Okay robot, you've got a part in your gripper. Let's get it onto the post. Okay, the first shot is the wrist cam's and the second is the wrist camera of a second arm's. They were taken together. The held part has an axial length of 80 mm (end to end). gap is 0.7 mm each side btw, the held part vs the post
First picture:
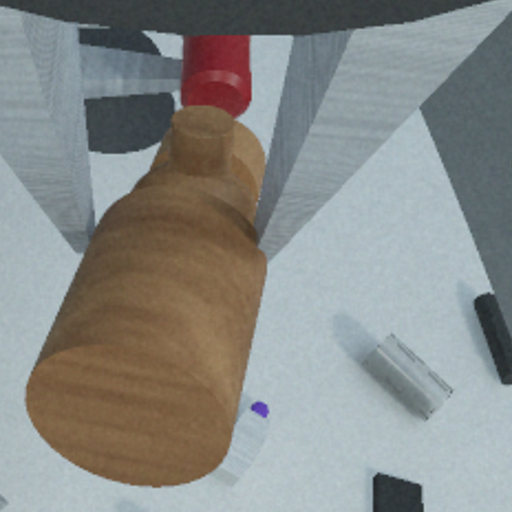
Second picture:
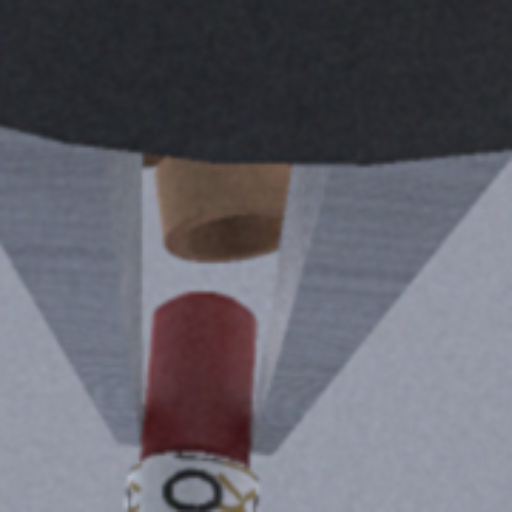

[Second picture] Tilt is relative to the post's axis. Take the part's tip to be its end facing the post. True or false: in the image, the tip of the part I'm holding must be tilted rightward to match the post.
False

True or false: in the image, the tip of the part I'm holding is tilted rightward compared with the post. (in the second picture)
True

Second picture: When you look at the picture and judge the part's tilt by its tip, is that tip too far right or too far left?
The tip is too far right.

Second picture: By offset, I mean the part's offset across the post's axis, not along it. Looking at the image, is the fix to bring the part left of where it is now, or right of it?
The fix is to bring it left.

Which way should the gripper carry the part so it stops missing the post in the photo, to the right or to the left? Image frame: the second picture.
It should carry it to the left.

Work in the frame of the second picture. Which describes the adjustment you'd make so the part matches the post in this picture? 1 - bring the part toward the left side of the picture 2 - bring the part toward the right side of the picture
1

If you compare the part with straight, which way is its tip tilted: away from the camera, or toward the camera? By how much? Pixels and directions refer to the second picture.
Away from the camera, 10 degrees

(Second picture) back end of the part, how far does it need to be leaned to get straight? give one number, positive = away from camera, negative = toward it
+10°
